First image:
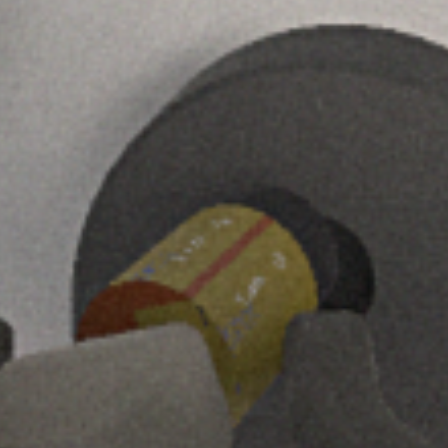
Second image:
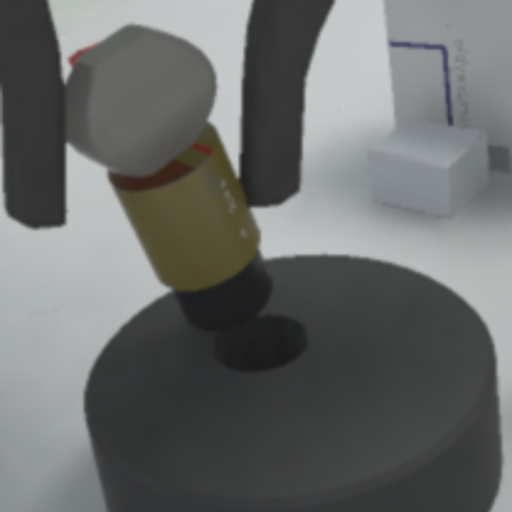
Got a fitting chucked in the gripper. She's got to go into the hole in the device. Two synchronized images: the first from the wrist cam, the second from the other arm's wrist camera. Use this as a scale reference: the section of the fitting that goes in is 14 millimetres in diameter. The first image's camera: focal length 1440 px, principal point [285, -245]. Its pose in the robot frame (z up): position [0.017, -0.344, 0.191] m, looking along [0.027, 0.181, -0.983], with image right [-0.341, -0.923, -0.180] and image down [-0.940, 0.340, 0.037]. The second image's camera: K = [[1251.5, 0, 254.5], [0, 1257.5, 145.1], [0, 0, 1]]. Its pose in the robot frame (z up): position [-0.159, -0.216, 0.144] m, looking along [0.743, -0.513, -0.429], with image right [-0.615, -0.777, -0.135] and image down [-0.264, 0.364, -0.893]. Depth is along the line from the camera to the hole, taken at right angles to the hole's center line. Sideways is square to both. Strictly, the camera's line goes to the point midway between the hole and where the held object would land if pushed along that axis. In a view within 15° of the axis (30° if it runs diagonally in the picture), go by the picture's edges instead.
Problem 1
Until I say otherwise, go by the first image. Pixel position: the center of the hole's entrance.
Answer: [309, 278]
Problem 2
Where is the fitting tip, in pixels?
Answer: [277, 249]
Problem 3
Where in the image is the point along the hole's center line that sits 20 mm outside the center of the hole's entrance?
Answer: [274, 362]
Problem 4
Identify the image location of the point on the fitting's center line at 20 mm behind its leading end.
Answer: [190, 335]
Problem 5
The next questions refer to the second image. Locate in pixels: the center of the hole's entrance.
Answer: [260, 342]
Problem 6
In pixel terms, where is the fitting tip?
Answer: [229, 299]
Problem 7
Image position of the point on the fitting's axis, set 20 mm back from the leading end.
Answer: [180, 192]
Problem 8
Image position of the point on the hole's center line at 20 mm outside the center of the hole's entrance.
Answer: [241, 222]
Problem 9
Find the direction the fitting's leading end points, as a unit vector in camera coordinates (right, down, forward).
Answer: [0.33, 0.80, 0.51]
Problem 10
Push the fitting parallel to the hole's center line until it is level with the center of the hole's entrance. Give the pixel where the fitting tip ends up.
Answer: [234, 329]
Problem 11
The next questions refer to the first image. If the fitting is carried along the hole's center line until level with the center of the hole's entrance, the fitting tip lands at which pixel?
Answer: [287, 230]
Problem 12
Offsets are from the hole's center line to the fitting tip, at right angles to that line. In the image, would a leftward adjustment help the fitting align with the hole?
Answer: No
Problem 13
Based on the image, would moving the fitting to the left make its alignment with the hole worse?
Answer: Yes
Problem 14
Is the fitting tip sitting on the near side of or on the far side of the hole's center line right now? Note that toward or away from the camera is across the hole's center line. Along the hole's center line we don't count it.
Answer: Near side
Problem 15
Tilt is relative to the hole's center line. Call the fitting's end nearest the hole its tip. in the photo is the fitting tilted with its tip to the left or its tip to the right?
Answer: right
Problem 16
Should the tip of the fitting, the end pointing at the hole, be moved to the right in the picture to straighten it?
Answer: No
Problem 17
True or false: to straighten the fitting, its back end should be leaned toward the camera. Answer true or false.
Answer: true
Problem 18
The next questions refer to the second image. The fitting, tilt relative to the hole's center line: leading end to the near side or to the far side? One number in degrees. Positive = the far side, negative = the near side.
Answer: +5.6
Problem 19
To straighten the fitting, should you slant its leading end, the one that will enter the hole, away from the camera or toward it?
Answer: toward
